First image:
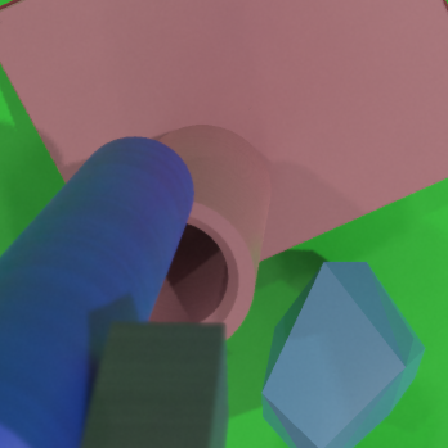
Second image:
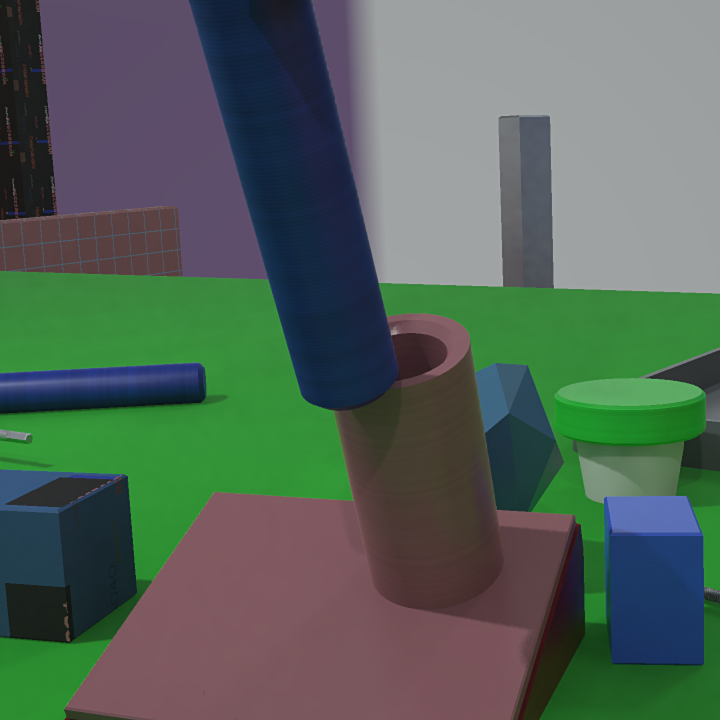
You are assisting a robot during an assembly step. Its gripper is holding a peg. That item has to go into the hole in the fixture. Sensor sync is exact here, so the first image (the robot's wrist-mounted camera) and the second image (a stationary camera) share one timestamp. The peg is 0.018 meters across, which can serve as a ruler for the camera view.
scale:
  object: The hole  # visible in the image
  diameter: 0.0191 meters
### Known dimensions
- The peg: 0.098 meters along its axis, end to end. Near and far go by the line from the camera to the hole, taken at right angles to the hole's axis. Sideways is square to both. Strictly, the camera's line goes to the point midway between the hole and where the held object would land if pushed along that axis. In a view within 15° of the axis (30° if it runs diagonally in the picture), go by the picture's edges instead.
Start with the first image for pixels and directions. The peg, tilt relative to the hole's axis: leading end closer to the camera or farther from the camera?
Farther

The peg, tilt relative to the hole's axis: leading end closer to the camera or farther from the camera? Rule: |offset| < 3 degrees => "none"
none

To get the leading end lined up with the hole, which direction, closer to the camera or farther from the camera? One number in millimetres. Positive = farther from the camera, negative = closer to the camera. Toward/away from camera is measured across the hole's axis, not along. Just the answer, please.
12.4

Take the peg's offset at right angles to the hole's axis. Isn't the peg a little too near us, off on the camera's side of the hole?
Yes
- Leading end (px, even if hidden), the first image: (138, 189)
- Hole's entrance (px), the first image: (168, 279)
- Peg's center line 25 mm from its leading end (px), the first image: (109, 235)
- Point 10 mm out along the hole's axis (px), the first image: (159, 303)
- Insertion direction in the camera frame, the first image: [-0.04, -0.22, 0.97]
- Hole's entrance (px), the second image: (395, 349)
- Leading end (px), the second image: (351, 388)
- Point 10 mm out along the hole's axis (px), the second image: (387, 303)
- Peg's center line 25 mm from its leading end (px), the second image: (319, 265)
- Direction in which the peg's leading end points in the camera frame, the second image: [0.21, 0.84, 0.49]
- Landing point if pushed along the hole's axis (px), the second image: (353, 395)
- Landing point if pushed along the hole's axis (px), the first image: (139, 186)
